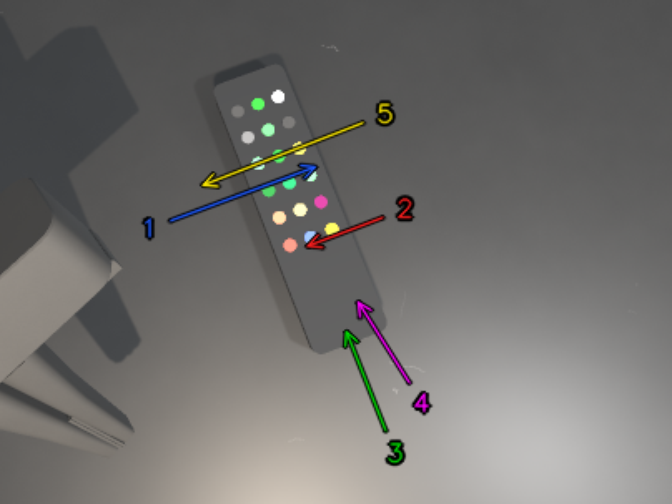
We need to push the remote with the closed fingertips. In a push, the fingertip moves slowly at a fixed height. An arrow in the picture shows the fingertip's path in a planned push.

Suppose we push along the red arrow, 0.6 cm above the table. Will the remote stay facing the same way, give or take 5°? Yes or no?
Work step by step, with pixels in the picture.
The push goes from (382, 217) to (308, 245).
In the picture, it goes mostly left.
The center of mass is at (296, 206).
The push's line passes below the center of mass.
Pushing left, below the center of mass, turns it clockwise.
Answer: No
